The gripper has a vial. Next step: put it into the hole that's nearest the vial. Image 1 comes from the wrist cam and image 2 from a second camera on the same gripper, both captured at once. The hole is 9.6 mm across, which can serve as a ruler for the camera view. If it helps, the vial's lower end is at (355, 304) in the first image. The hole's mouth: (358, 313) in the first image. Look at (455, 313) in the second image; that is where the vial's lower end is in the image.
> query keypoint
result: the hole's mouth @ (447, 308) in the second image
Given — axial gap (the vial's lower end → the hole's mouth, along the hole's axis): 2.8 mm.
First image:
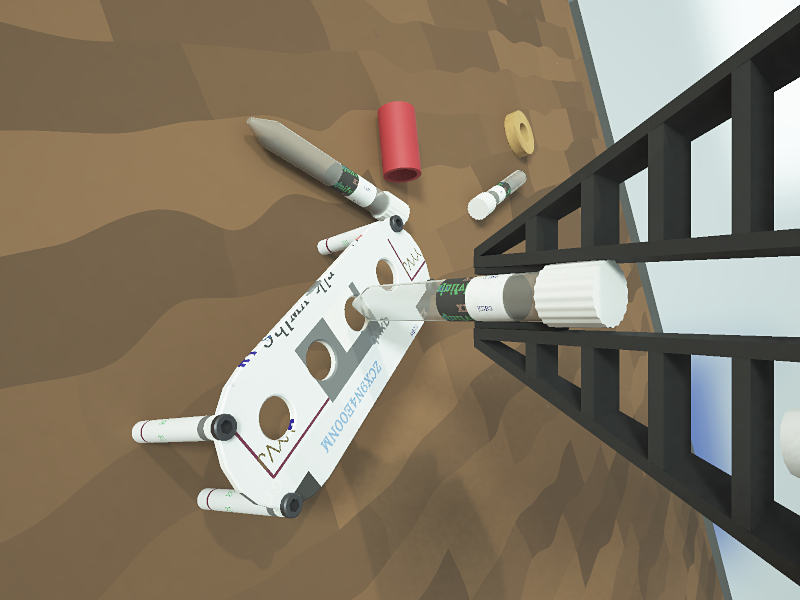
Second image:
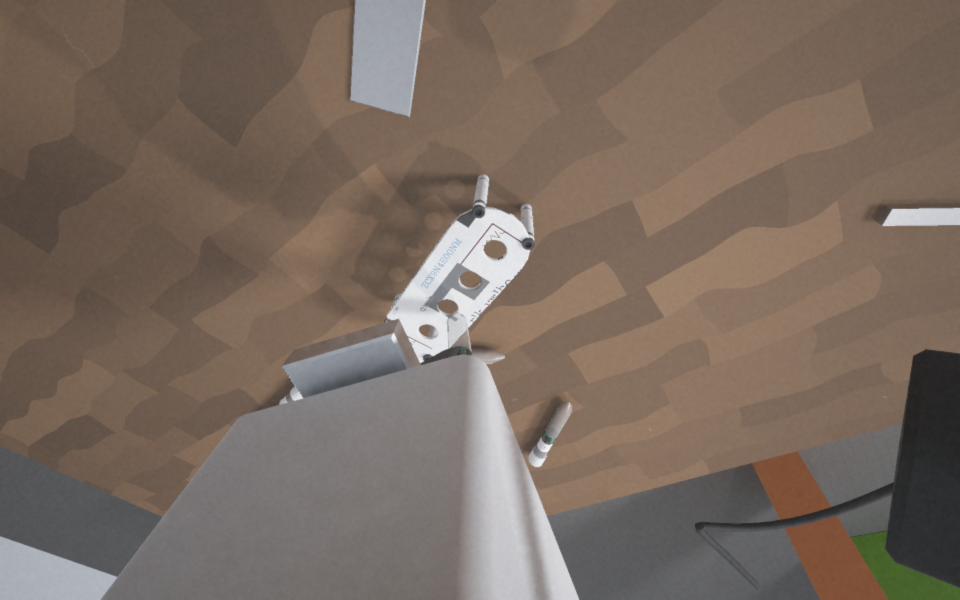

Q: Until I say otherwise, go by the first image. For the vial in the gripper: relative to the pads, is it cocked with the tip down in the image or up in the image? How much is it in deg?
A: Down, 2°

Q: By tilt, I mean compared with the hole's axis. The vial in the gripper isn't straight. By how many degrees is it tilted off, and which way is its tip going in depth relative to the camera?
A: 14°, tip away from the camera

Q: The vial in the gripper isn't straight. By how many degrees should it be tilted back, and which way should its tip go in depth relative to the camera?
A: 14°, tip toward the camera

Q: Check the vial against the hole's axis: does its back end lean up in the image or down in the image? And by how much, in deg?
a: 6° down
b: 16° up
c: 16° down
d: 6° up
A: a

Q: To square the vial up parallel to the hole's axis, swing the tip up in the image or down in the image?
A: Down

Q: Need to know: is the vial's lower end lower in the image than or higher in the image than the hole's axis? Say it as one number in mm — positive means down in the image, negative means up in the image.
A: -3

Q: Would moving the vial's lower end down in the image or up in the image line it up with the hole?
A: Down

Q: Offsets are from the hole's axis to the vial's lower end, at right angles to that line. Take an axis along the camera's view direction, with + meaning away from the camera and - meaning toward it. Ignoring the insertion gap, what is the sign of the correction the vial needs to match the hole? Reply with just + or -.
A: +

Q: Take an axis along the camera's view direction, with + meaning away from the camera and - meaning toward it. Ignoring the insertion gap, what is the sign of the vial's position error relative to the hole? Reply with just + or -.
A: -
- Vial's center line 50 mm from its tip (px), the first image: (509, 297)
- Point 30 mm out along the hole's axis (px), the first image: (452, 293)
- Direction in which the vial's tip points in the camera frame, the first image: [-0.65, 0.03, 0.76]
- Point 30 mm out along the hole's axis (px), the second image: (438, 355)
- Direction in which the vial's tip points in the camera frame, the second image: [-0.10, -0.43, 0.90]
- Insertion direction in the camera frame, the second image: [0.06, -0.61, 0.79]
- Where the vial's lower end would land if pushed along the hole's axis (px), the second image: (456, 309)
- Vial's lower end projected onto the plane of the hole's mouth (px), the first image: (347, 305)
